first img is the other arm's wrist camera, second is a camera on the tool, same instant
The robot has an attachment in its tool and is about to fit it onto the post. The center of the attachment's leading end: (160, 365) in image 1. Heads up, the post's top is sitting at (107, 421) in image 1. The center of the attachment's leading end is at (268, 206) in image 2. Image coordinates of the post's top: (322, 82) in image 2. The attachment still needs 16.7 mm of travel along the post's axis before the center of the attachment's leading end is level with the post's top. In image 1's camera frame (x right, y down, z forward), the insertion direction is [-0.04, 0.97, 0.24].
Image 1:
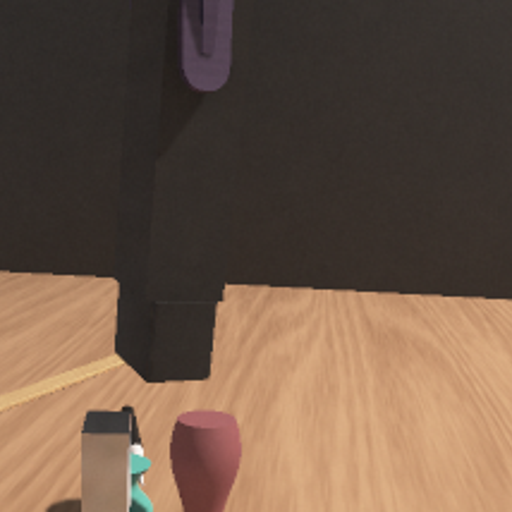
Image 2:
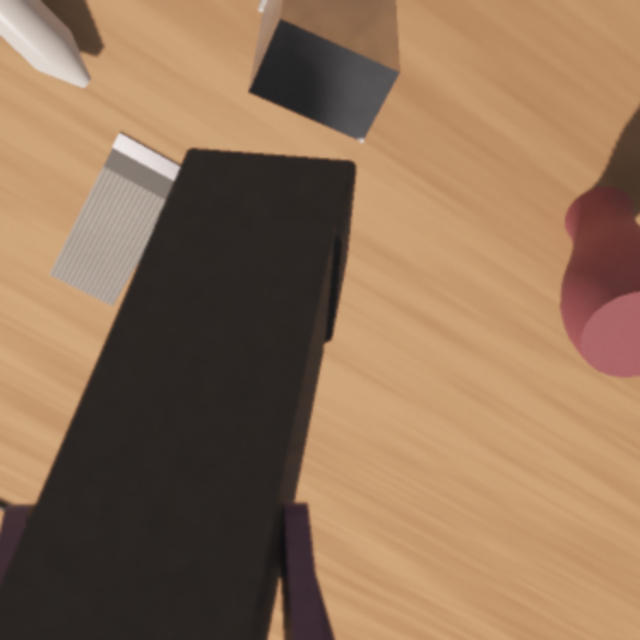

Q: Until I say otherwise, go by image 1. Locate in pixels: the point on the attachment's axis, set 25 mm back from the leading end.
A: (168, 273)

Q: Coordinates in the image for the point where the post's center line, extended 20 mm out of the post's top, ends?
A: (107, 350)

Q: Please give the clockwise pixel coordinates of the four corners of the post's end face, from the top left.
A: (87, 410), (131, 411), (128, 434), (81, 433)

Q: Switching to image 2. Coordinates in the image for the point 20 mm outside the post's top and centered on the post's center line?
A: (318, 141)

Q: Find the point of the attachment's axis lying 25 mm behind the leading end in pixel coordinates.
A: (240, 301)

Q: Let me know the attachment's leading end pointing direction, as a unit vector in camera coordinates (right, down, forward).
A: [0.21, -0.72, 0.66]

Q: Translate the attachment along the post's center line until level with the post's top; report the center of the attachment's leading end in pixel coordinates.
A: (275, 156)

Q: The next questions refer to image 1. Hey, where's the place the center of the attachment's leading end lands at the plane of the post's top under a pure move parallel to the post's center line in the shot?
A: (159, 424)

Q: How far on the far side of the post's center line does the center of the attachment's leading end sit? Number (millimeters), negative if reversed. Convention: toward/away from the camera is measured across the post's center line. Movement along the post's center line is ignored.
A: -2.2

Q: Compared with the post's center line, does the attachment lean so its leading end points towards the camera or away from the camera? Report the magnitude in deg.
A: 4.3 degrees away

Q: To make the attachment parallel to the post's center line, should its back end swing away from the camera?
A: Yes

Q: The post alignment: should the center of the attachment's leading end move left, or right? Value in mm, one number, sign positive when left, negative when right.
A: 14.1

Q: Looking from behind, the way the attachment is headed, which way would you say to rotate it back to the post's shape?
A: Clockwise.

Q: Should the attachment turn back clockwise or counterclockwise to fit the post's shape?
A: clockwise

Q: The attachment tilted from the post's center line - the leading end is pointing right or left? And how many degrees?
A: 3.1 degrees left

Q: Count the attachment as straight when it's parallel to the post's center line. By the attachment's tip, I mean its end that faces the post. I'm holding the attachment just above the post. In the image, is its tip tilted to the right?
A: No
